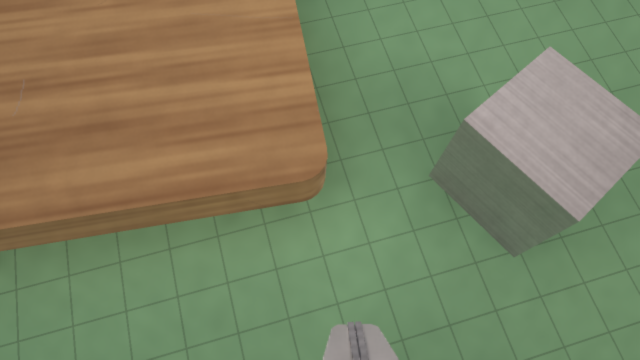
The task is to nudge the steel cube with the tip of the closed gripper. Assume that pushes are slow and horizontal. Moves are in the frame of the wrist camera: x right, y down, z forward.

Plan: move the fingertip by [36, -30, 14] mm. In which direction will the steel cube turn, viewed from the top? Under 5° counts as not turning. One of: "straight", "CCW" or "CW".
straight
